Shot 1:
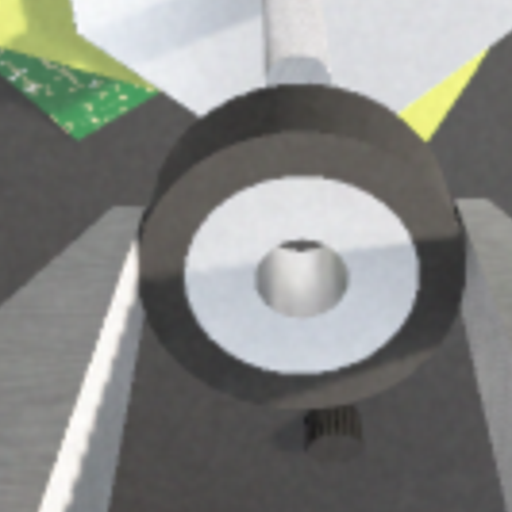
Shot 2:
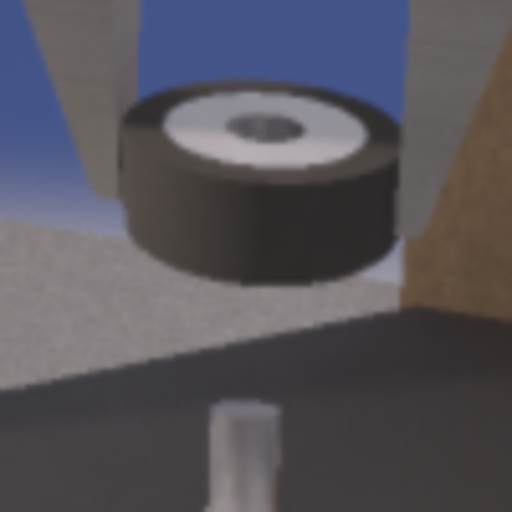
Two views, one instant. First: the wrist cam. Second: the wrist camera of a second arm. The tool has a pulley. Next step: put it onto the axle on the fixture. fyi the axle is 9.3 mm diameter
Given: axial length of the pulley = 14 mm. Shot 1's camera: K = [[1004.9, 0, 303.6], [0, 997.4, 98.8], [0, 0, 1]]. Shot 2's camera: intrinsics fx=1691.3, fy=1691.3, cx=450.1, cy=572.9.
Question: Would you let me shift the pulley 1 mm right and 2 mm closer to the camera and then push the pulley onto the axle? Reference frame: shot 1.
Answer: Not yet. Swing the pulley's back end 17° farther from the camera, pivoting on its leading end. Then make that move, and slide it straight on.

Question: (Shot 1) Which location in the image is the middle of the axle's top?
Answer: [298, 81]

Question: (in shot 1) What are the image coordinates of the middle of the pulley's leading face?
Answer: [300, 215]

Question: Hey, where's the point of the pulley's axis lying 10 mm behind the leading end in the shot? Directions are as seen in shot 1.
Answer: [301, 259]

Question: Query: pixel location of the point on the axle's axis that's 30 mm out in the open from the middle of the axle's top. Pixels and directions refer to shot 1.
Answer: [312, 241]

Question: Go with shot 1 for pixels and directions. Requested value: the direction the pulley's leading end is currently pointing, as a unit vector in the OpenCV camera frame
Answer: [-0.01, -0.40, 0.92]

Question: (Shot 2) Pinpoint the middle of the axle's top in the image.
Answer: [245, 409]

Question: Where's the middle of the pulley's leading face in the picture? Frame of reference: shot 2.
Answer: [262, 230]

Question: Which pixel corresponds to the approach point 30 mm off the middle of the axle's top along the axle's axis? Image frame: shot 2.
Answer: [254, 184]

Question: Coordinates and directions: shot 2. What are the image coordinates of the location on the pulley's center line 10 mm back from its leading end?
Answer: [265, 158]

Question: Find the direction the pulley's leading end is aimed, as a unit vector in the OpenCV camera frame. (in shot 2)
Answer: [-0.09, 0.82, 0.57]

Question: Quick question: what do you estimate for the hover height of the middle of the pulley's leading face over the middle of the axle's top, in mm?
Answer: 24

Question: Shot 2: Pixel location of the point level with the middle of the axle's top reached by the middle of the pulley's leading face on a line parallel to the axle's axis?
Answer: [256, 406]

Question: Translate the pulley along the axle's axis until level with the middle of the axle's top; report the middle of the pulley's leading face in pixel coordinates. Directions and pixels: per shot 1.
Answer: [290, 92]

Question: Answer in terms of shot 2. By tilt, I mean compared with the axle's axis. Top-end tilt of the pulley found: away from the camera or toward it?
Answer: The top end is tilted 17° toward the camera.
